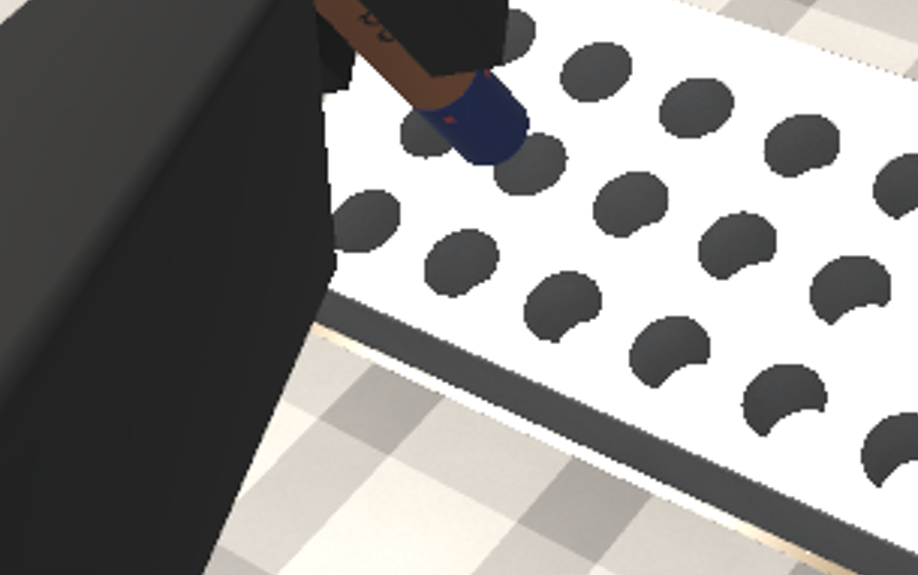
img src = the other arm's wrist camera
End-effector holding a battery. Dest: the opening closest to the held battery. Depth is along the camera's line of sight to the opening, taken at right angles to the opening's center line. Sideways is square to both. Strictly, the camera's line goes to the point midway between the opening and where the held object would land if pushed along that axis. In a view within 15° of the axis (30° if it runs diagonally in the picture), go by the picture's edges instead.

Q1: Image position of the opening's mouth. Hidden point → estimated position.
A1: [562, 306]

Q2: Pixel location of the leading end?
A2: [494, 133]

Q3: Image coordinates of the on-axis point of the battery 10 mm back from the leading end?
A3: [458, 95]

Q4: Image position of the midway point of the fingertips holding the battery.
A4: [398, 25]

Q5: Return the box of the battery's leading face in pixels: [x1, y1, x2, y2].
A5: [459, 99, 529, 167]

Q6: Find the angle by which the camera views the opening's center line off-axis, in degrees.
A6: 36

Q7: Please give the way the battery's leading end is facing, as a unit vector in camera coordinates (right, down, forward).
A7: [0.32, 0.46, 0.83]

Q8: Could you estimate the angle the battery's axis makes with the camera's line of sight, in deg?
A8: 41

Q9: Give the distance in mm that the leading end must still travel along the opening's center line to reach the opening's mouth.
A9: 39.1 mm

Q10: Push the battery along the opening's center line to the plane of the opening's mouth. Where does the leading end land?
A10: [581, 285]

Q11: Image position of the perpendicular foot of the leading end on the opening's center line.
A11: [472, 155]

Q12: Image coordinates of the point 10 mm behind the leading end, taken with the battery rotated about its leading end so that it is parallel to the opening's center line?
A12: [468, 87]

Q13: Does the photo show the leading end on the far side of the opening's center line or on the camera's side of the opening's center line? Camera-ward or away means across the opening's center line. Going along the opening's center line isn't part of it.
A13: Far side

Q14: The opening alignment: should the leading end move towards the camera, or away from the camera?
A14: Towards

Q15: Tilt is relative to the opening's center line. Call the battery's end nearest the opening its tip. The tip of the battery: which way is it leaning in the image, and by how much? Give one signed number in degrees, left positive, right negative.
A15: -9°

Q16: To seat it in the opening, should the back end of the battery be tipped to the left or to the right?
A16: right
